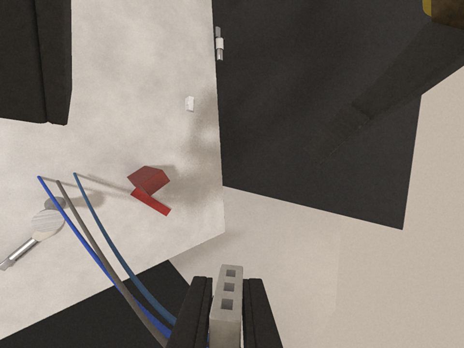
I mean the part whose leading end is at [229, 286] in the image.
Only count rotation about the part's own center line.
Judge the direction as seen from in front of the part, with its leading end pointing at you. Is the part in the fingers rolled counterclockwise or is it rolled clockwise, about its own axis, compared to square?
Clockwise

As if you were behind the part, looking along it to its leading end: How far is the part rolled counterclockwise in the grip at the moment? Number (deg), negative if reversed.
4.6

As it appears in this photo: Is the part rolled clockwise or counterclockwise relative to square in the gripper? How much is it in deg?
Clockwise, 4.6°

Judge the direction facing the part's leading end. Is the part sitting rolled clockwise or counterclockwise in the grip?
Clockwise
